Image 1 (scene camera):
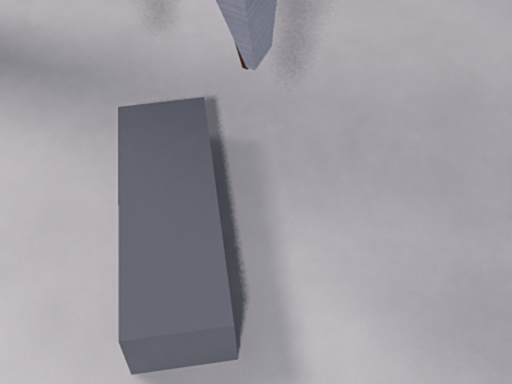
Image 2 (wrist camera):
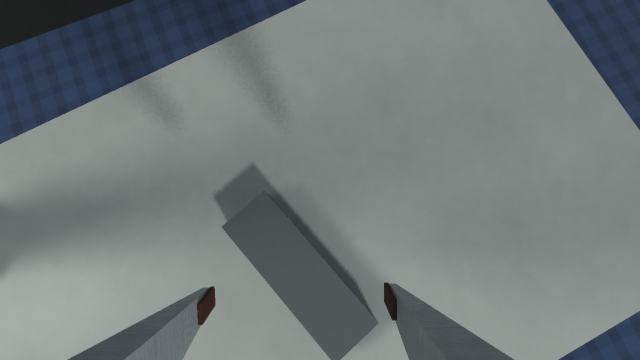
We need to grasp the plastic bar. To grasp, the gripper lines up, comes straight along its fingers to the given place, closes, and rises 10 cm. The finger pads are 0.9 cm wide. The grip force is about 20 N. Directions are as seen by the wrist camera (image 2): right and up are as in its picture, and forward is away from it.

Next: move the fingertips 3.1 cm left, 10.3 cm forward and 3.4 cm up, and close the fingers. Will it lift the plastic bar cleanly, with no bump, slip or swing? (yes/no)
no
